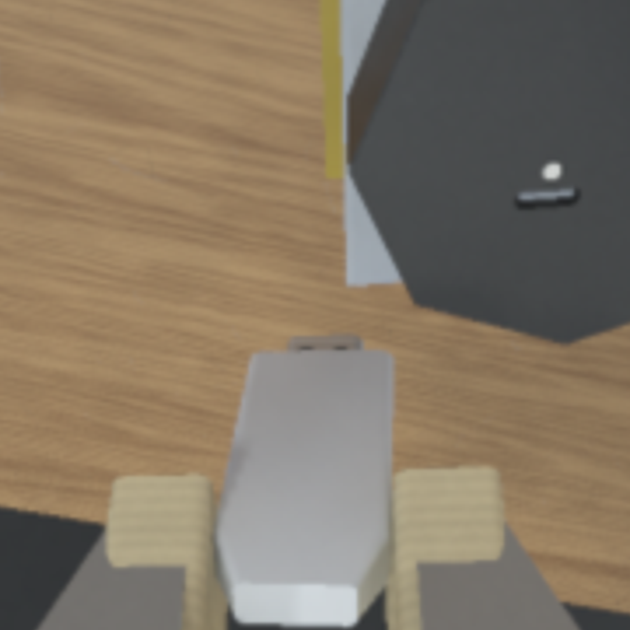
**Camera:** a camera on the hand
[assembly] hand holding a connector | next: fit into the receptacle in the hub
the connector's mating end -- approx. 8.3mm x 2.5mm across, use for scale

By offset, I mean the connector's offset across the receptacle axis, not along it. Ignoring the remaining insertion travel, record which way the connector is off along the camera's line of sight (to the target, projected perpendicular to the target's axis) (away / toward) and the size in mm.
Toward, 14.2 mm
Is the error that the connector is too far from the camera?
No
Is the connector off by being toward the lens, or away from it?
Toward the lens, 14.2 mm.
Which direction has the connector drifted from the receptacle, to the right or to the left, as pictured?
It has drifted to the left.
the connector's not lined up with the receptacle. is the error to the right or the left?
to the left
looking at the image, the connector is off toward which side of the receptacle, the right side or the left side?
the left side
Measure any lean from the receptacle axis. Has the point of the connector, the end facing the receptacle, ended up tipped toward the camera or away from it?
Away from it
